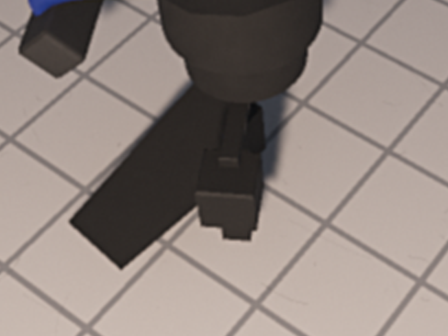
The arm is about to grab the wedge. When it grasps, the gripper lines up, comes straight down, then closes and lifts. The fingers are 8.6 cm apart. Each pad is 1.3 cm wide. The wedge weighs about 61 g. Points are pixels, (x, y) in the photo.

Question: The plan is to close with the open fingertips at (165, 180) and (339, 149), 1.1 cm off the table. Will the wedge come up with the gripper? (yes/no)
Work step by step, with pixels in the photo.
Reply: Way in: a finger hits the wedge at (160, 161).
Answer: no
